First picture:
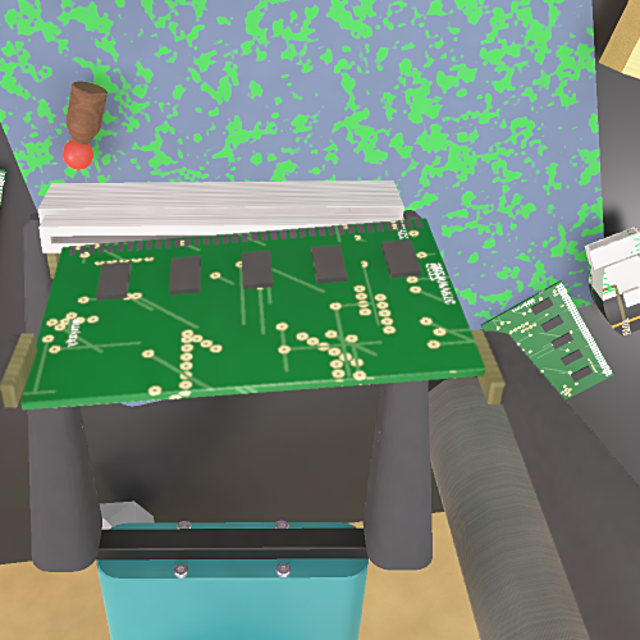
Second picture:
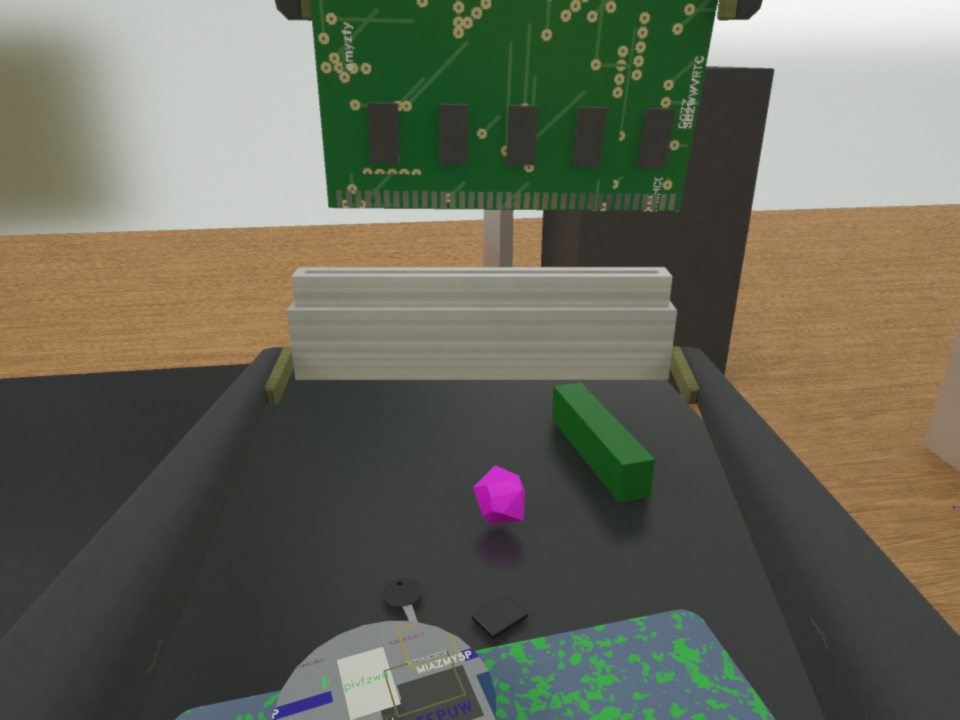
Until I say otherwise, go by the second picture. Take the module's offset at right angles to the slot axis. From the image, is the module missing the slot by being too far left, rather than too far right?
No
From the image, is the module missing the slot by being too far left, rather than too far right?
No
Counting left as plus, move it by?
5.3 mm
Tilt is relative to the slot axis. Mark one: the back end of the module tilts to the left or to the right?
right
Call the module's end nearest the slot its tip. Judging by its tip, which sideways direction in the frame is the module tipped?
Left
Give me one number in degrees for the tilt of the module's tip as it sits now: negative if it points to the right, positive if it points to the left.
+2°
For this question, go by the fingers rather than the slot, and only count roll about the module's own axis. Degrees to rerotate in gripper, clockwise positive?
+4°
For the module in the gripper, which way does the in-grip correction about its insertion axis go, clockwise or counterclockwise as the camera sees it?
clockwise
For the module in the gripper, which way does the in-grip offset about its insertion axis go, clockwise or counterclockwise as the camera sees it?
counterclockwise
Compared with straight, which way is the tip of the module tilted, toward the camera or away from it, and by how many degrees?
Away from the camera, 6°
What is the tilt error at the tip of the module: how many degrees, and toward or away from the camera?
6° away from the camera
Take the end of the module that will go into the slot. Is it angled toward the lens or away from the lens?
Away from the lens
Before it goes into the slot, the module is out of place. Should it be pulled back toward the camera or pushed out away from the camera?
Pulled back
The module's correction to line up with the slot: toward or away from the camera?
Toward
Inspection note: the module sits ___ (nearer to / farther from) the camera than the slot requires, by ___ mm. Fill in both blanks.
Farther from, 6.3 mm
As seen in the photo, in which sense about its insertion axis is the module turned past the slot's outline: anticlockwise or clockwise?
anticlockwise
